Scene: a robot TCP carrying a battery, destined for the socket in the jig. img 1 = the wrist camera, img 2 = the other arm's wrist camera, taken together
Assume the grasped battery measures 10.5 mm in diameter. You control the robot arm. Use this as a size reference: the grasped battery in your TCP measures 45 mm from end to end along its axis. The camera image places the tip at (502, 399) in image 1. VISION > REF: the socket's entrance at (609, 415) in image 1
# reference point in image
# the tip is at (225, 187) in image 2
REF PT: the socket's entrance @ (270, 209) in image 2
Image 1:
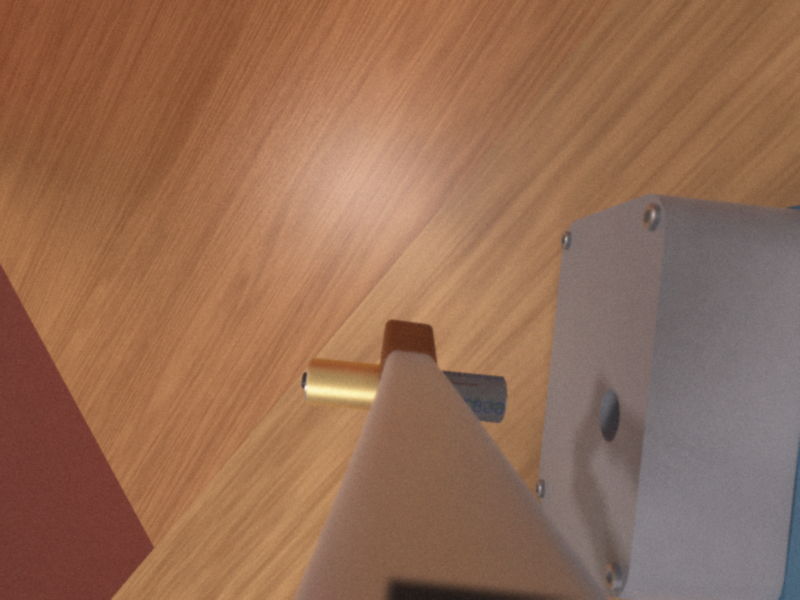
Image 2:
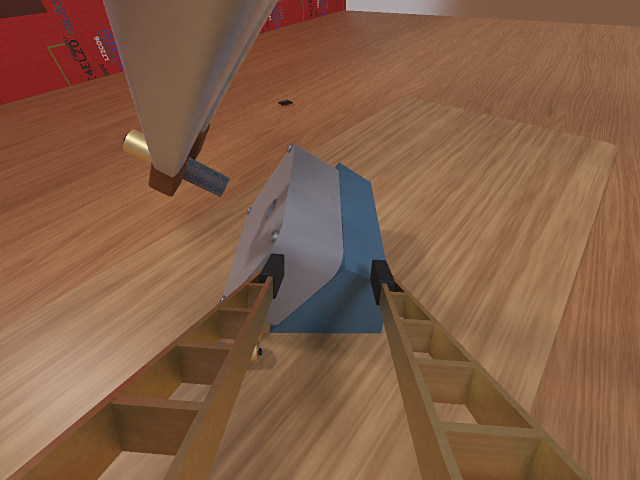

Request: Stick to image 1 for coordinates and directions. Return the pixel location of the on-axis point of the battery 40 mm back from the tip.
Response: (326, 382)

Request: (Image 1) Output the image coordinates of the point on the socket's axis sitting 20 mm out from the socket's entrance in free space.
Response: (521, 406)

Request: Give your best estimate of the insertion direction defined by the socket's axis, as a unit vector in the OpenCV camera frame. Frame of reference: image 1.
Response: [0.99, 0.10, 0.04]

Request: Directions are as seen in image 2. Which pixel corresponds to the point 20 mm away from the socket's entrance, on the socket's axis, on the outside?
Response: (234, 190)

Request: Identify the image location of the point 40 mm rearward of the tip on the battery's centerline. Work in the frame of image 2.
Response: (138, 144)

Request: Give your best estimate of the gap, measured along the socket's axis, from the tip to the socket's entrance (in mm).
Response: 24.2 mm

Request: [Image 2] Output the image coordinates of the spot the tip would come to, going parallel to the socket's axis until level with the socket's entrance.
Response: (269, 209)

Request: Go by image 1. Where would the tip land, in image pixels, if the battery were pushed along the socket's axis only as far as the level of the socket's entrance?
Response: (607, 409)

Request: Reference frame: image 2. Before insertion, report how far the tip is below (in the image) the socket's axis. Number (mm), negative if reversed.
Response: 0.5

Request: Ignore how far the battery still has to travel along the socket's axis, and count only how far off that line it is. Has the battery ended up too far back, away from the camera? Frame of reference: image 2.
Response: Yes

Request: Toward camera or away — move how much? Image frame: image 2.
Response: 1.6 mm toward the camera.

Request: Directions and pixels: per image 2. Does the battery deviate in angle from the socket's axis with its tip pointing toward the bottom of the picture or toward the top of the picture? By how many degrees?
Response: 0°

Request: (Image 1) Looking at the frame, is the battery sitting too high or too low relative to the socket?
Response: Too high

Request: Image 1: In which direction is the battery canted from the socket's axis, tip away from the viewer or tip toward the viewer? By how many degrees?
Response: 0°
